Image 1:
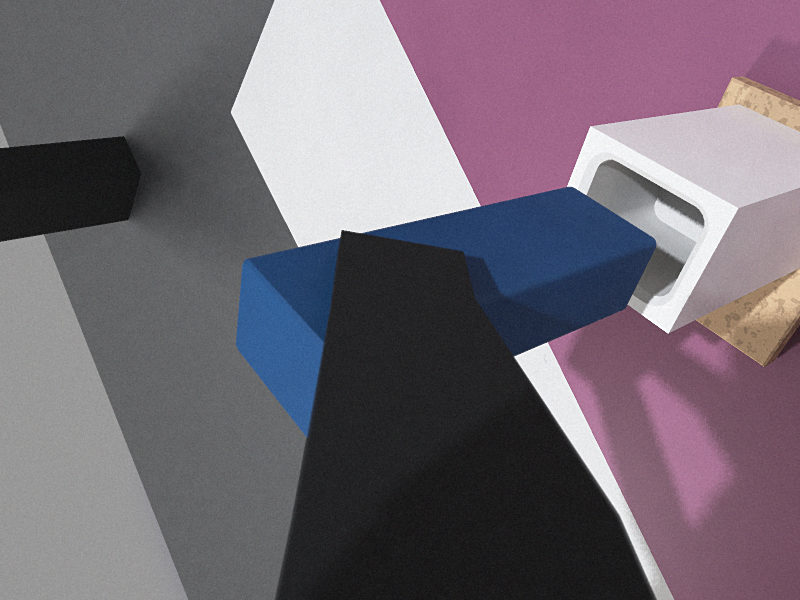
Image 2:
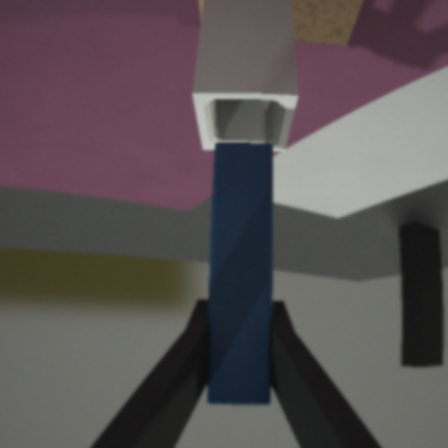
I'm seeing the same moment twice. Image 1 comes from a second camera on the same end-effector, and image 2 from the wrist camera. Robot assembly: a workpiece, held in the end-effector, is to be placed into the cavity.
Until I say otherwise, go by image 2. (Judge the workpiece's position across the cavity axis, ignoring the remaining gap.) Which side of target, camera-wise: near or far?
Near.

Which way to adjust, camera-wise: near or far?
Far.

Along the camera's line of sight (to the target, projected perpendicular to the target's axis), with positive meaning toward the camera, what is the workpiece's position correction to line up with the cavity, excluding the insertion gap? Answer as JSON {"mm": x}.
{"mm": -3}
